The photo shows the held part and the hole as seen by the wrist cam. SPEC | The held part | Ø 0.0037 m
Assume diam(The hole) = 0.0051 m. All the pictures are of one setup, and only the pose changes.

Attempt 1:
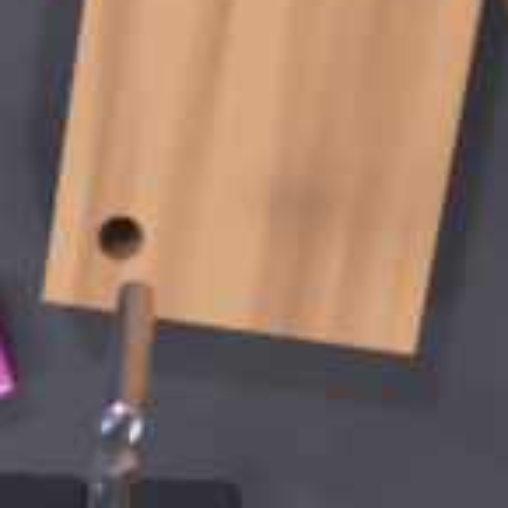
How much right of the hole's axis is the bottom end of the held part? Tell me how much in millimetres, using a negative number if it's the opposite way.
2
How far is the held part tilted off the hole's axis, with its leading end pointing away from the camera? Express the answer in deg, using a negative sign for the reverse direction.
-5
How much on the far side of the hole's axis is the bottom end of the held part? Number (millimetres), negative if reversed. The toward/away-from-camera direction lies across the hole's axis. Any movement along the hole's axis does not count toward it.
-4
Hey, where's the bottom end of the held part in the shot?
x=136, y=295

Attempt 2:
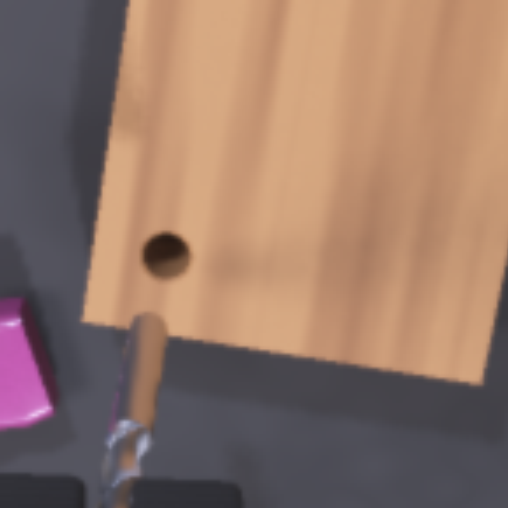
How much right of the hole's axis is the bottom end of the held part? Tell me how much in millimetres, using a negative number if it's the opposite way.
-1
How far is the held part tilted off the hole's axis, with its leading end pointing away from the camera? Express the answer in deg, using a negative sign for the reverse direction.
0
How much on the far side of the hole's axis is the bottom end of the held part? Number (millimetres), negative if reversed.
2
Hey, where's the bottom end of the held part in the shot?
x=148, y=328

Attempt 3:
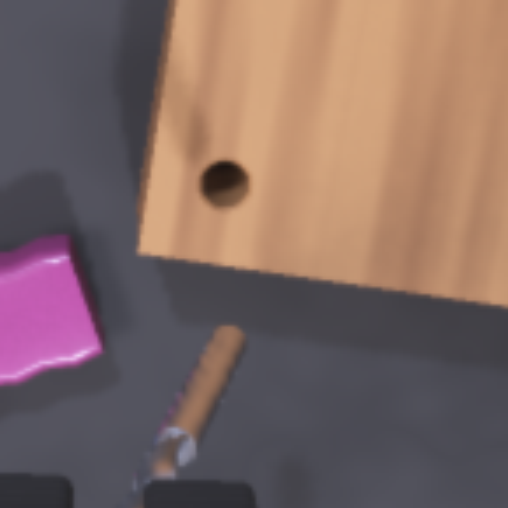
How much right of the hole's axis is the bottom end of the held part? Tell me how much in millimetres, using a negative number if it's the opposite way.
-2
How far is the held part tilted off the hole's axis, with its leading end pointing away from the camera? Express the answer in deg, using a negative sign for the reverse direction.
4
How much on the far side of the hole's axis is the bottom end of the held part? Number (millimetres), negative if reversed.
11
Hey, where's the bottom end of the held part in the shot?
x=229, y=342

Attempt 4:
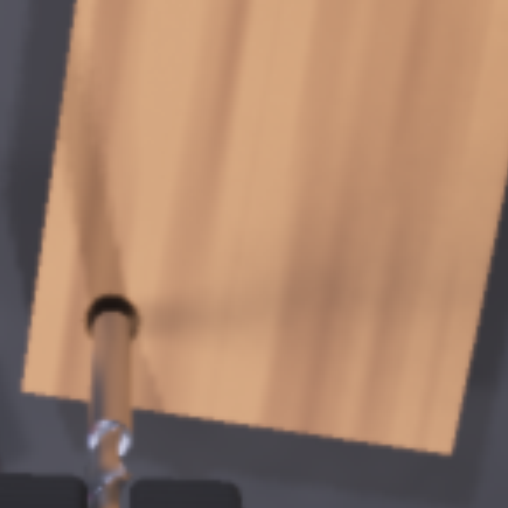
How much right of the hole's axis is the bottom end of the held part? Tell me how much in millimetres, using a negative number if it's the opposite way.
0
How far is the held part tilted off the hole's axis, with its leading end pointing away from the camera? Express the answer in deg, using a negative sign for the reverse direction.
0
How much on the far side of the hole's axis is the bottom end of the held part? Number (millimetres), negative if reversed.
0
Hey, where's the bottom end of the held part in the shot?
x=112, y=327

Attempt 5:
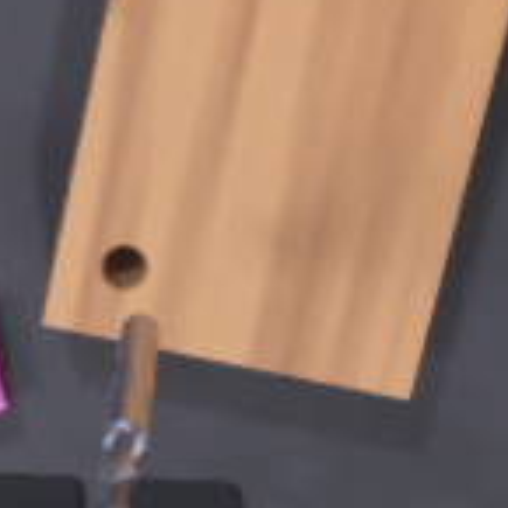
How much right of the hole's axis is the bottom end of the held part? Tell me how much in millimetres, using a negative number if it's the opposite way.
2
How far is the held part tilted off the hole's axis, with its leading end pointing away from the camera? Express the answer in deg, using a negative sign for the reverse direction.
0
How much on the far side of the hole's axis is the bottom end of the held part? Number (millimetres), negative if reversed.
-4
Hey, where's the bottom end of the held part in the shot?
x=140, y=330

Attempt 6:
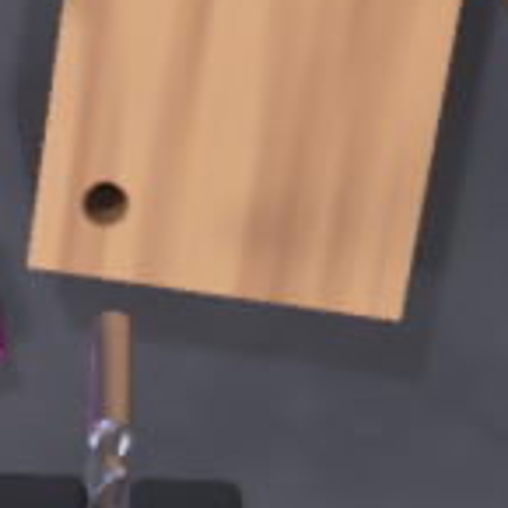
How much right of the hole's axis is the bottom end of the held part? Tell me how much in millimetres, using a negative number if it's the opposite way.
1
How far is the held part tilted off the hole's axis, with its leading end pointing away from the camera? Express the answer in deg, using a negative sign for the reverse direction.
0
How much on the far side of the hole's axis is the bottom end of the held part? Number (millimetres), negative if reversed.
4
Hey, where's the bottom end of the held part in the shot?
x=112, y=327

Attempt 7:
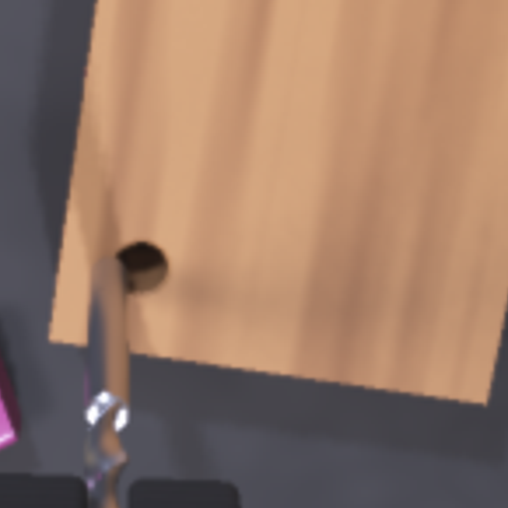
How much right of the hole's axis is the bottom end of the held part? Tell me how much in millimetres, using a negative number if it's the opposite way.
-3
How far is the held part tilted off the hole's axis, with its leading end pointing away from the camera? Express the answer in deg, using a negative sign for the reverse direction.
-7
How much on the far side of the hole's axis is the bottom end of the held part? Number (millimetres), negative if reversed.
0
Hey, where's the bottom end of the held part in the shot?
x=108, y=272

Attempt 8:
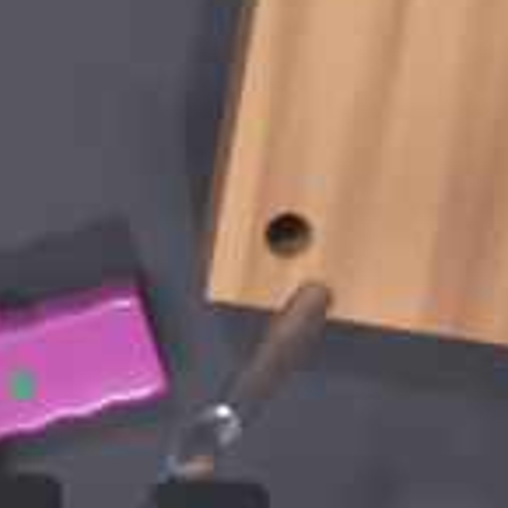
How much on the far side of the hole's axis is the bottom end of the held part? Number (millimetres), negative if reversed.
-4
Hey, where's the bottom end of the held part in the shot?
x=316, y=295
